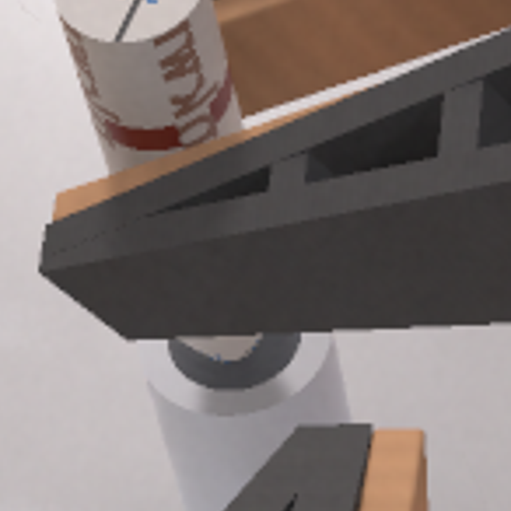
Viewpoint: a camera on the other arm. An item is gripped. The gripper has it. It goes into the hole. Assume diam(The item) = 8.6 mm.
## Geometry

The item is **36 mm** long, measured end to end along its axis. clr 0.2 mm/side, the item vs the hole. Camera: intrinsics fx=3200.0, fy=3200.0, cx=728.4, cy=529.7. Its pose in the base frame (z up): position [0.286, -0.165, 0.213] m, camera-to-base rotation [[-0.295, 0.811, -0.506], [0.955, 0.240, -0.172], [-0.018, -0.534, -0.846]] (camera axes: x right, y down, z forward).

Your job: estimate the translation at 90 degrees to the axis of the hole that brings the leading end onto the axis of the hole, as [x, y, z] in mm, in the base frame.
[-0.9, -0.1, 0.0]

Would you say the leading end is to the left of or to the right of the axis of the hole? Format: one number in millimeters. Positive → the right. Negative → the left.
-0.4

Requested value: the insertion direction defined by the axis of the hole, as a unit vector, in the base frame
[0.00, 0.00, -1.00]

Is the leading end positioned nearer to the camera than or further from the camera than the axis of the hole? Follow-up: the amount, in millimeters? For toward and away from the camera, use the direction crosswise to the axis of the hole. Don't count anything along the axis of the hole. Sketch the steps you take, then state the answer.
Leading end at (228, 334), hole at (234, 335)
Gap along the axis ≈ 1.4 mm
Pushed straight in, it lands at (231, 346)
Its miss has a component of 9.8 px nearer to the camera
Scale that way ≈ 12.09 px/mm
Offset = 9.8 / 12.09 = 0.8 mm
Final answer: nearer, 0.8 mm

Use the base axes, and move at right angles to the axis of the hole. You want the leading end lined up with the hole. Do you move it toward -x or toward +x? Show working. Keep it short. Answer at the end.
Move to the right ≈ 0.4 mm, along [-0.55, 0.84, 0.00]
Move further from the camera ≈ 0.8 mm, along [-0.84, -0.55, 0.00]
x: 0.4 × -0.55 + 0.8 × -0.84 = -0.9 mm
Final answer: -x

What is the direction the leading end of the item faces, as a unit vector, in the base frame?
[-0.04, -0.01, -1.00]

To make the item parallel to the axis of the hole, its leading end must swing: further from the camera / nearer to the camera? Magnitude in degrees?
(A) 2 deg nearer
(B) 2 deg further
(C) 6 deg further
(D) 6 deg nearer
A

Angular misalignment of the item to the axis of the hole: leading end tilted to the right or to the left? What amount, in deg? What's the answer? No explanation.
right, 1 deg

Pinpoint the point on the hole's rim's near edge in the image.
(248, 388)

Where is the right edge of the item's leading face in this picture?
(260, 326)
